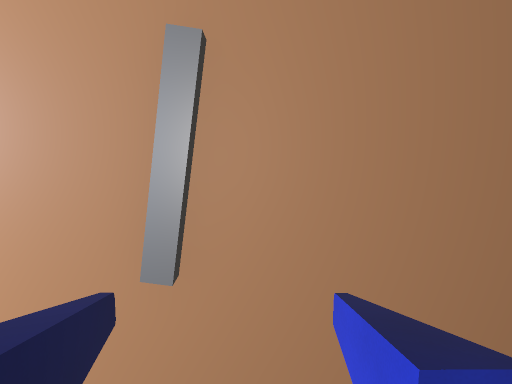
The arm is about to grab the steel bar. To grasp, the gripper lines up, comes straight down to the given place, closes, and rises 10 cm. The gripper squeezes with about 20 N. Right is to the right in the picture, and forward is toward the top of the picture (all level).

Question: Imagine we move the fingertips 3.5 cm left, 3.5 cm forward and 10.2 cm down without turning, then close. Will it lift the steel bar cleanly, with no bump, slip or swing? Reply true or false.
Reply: true
